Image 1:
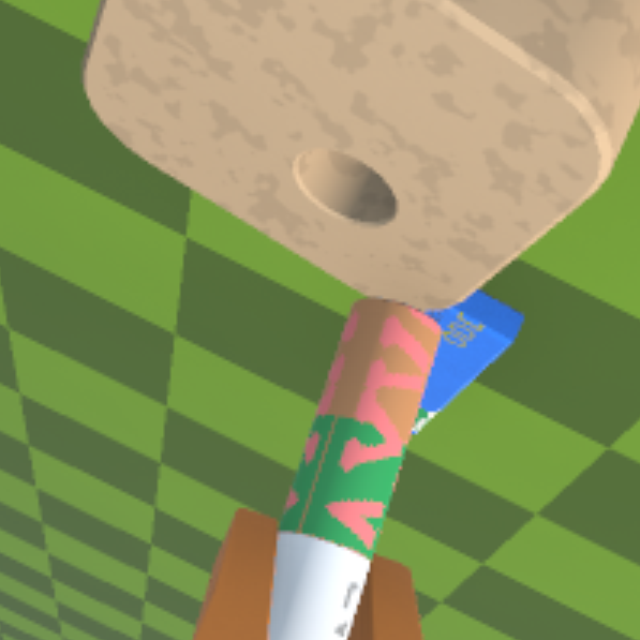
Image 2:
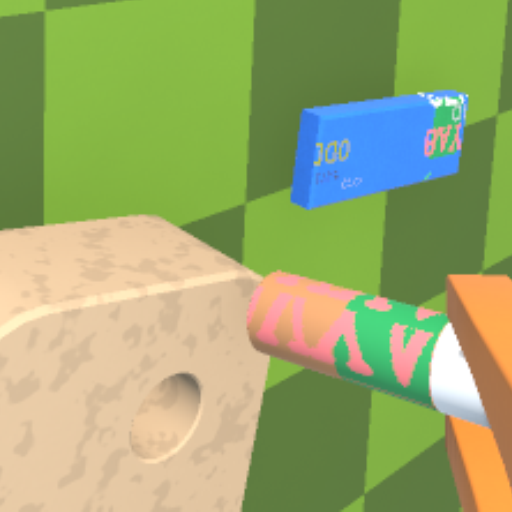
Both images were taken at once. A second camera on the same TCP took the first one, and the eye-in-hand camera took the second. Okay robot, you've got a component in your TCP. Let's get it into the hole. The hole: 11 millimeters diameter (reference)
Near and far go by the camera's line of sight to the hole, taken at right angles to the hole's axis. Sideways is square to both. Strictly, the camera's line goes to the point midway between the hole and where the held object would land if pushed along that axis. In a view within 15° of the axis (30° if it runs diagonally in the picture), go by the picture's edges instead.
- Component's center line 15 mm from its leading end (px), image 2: (363, 338)
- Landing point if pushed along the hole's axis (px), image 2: (256, 302)
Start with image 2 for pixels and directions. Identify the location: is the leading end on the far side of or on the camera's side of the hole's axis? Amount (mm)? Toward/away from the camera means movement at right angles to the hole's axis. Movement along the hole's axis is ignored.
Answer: 2.9 mm to the far side
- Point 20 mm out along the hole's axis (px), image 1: (258, 347)
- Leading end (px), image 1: (397, 316)
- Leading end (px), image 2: (270, 311)
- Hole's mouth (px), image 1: (344, 188)
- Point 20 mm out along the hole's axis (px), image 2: (276, 506)
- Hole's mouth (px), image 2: (168, 417)
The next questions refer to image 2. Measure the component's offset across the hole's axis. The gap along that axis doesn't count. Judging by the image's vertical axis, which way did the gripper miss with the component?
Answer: Up
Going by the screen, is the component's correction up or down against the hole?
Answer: The correction is down on the screen.
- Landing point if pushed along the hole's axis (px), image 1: (407, 297)
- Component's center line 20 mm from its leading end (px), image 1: (343, 484)
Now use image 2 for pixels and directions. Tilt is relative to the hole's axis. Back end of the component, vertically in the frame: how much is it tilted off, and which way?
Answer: 12°, up
